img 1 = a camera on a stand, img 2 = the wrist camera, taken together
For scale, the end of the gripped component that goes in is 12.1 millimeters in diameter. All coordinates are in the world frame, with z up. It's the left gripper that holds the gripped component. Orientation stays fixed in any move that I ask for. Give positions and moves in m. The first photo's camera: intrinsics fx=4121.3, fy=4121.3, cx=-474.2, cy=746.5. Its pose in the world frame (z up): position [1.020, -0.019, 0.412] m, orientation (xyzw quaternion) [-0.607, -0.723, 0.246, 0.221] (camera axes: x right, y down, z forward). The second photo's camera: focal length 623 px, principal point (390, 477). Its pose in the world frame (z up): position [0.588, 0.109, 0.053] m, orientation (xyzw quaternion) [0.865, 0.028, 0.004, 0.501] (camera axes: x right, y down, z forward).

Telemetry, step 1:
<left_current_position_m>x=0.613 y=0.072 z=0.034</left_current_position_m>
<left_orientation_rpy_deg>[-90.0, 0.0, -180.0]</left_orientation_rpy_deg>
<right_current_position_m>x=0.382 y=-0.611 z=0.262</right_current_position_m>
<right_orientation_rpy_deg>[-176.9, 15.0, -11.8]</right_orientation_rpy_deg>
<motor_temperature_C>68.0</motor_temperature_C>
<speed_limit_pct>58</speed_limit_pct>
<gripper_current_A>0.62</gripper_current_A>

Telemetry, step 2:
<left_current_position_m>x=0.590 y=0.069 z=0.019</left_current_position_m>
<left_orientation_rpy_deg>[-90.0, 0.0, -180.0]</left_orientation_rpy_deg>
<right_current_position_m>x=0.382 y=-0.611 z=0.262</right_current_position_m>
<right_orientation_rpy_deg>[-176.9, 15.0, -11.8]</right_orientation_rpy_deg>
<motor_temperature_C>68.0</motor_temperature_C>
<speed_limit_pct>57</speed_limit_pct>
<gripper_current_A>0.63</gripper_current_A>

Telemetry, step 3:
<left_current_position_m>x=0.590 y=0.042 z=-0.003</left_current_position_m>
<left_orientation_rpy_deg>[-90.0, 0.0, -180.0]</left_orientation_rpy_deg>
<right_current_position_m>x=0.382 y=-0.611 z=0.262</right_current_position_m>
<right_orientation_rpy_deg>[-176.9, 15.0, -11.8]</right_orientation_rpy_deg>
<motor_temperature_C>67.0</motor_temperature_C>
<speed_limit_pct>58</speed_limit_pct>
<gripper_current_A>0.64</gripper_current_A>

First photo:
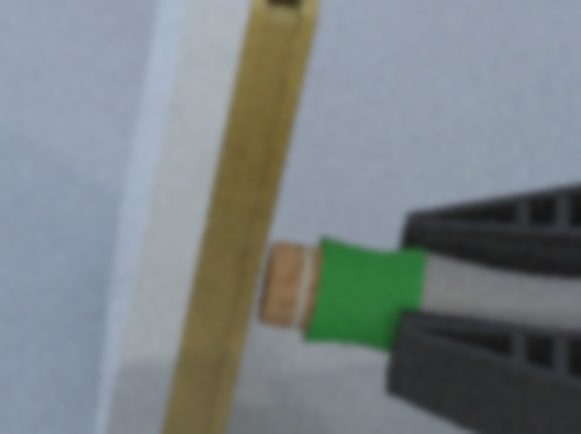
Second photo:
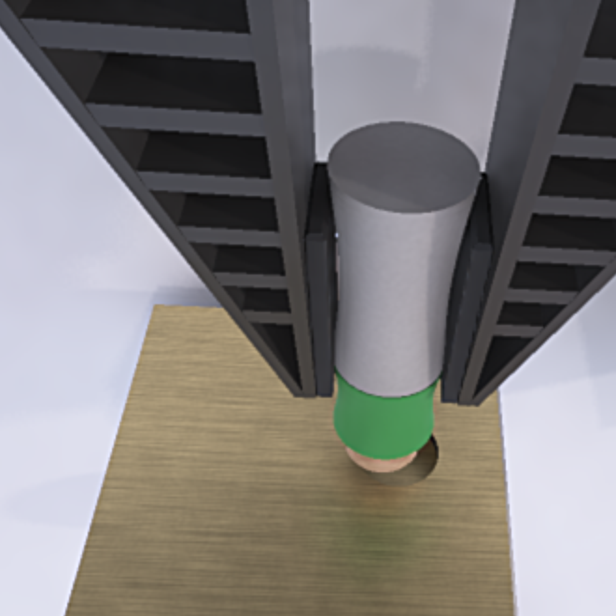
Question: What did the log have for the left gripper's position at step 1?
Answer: x=0.613 y=0.072 z=0.034
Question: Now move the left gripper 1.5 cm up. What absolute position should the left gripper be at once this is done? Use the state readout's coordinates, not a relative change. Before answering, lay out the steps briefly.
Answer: Now at x=0.590 y=0.042 z=-0.003
Move by x=0.000 y=0.000 z=0.015
x: 0.590 + 0.000 = 0.590
y: 0.042 + 0.000 = 0.042
z: -0.003 + 0.015 = 0.012
Answer: x=0.590 y=0.042 z=0.012
